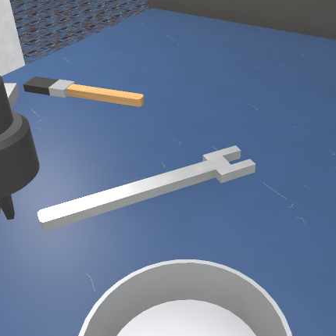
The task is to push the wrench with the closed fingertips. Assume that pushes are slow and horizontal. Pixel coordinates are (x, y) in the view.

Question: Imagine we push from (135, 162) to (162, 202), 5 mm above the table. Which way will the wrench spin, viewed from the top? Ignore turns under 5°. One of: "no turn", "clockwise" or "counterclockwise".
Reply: counterclockwise
